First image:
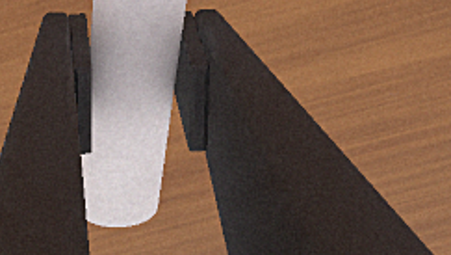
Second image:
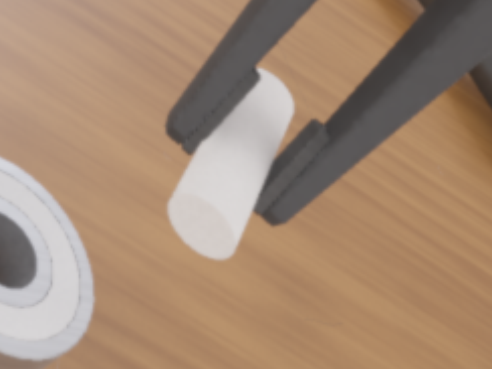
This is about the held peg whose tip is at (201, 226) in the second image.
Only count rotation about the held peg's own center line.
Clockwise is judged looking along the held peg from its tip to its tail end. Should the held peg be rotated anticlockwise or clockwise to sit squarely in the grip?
anticlockwise
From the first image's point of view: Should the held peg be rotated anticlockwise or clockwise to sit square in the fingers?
clockwise
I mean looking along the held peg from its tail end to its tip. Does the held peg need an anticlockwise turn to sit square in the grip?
no
